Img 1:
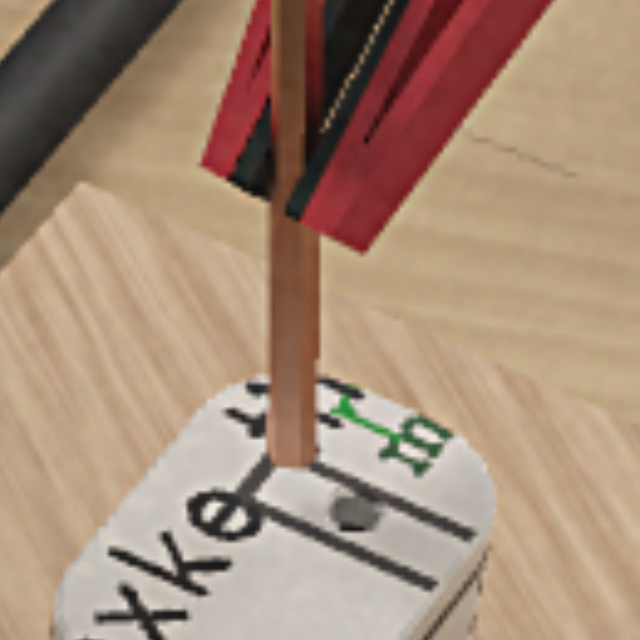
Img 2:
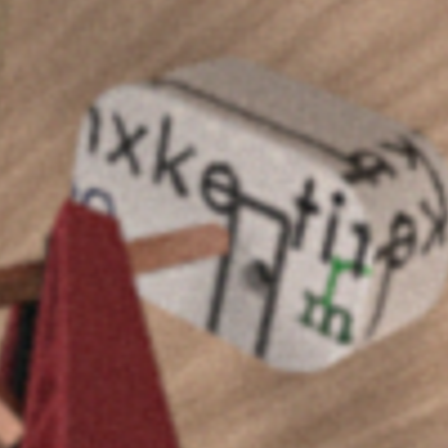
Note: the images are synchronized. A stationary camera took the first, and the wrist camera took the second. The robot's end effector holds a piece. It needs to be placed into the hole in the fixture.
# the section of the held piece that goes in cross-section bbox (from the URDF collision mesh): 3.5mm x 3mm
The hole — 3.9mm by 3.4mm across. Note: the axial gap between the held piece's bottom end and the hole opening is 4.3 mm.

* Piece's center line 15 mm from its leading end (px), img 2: [119, 261]

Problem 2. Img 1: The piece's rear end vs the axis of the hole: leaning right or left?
Left
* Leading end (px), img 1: [292, 456]
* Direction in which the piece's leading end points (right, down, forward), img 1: [0.03, 0.87, 0.49]

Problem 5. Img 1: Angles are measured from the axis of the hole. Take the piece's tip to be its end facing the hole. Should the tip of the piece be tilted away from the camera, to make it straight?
Yes

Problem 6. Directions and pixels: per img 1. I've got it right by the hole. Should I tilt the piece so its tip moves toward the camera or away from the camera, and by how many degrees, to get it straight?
Tip away from the camera, 3°

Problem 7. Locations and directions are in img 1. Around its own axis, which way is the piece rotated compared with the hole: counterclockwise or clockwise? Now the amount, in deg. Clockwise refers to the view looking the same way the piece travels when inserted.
Can't tell exactly from this view: probably between 38° clockwise and 4° clockwise. A closer look or another angle would help.
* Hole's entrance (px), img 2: [254, 276]
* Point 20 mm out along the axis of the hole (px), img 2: [120, 335]
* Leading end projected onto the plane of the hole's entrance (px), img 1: [284, 503]
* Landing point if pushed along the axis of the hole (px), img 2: [243, 228]
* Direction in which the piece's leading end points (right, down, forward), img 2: [0.63, -0.16, 0.76]
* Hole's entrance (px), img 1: [354, 510]

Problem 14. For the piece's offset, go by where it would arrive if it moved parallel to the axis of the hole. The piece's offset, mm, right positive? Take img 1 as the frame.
-4.7 mm

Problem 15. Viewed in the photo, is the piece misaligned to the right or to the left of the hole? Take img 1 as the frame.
Left
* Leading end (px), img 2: [217, 239]
